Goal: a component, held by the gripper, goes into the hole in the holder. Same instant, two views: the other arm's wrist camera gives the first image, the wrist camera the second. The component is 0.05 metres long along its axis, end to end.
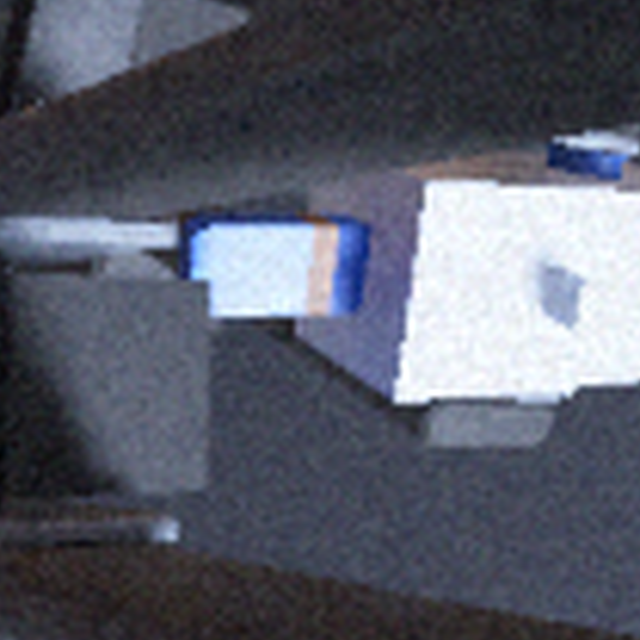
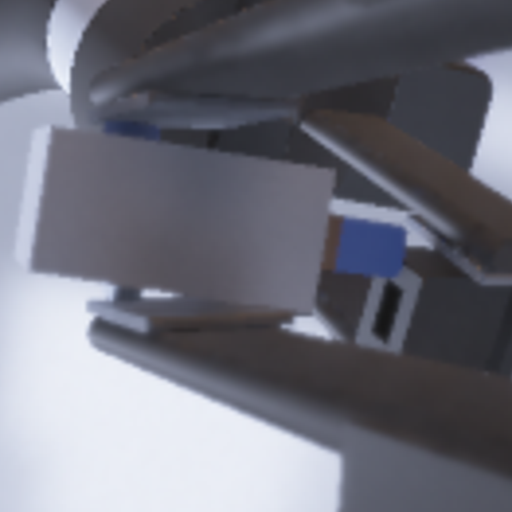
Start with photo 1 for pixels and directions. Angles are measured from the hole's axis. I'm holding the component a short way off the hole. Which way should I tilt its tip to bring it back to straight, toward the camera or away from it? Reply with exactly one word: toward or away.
toward

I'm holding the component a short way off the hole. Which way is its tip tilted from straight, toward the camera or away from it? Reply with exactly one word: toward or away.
away

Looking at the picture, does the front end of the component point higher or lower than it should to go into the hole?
lower

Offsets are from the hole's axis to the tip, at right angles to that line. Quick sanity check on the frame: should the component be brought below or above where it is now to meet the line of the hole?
Below

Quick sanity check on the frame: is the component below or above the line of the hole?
Above

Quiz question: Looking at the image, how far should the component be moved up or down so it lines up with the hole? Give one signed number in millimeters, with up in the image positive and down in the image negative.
-8.8 mm
